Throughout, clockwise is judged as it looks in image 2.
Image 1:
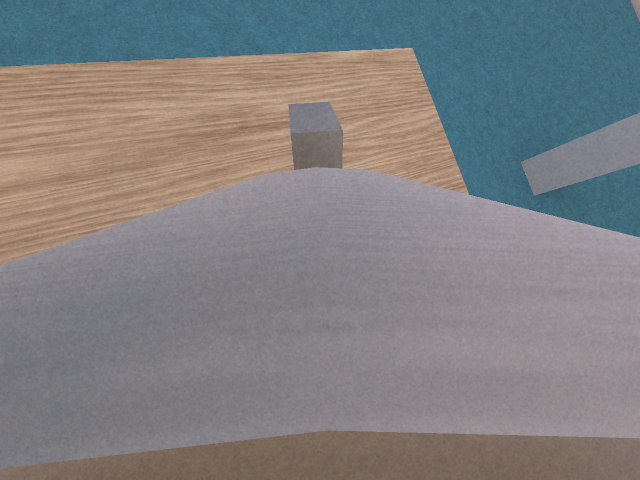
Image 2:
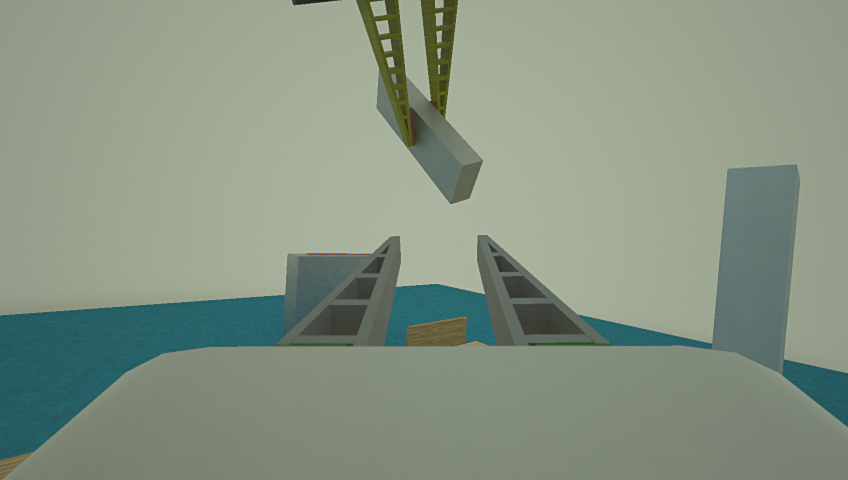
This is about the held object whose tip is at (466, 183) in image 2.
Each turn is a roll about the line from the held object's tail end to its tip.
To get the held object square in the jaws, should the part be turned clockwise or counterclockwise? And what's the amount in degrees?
4 degrees counterclockwise

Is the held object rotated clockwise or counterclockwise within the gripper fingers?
Clockwise

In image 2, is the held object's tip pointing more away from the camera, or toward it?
Toward
